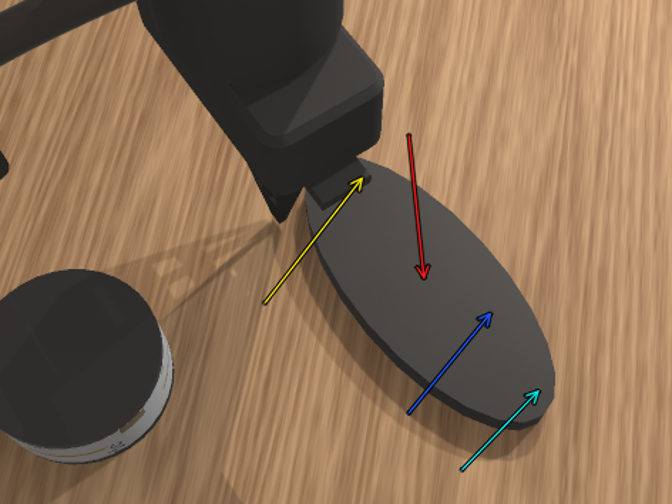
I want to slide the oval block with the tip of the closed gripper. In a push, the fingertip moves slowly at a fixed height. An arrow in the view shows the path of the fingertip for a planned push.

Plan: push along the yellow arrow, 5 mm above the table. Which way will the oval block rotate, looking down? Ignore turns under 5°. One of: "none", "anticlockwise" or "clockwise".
clockwise
